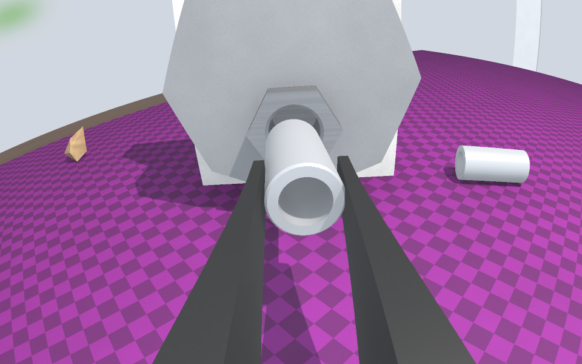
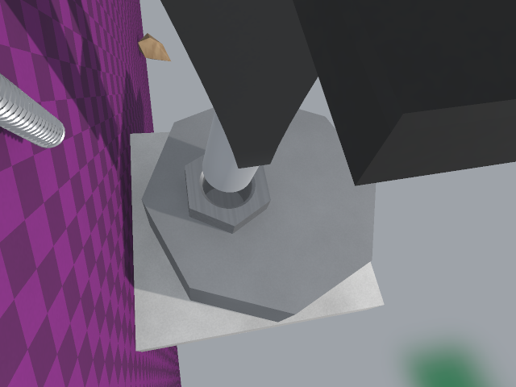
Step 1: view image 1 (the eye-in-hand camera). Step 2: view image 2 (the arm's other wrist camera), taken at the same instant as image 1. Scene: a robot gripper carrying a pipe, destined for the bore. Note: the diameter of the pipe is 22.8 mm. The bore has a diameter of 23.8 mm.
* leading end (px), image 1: (293, 145)
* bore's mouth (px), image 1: (294, 132)
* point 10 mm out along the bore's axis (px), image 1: (294, 141)
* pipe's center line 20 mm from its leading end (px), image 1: (297, 162)
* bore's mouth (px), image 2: (227, 182)
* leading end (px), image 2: (228, 168)
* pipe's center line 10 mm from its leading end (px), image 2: (232, 158)
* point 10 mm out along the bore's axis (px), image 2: (229, 172)
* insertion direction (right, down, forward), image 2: [-0.17, 0.44, 0.88]
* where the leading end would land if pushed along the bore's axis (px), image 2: (225, 181)
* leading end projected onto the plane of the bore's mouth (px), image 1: (293, 134)
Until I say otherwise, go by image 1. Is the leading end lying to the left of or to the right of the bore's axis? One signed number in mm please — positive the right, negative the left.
-0.6
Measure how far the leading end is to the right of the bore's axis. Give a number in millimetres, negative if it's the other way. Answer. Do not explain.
-0.6
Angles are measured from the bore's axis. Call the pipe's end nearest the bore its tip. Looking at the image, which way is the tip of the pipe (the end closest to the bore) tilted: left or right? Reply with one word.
left
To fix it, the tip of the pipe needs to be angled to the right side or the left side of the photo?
It needs to be angled to the right side.
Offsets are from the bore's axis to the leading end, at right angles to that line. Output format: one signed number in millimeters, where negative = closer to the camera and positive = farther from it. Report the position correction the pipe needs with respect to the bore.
-1.0
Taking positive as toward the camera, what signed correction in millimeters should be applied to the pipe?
+1.0 mm
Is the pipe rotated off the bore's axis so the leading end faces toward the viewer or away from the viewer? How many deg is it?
away, 5 degrees
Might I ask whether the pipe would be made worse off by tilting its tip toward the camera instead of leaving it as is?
No
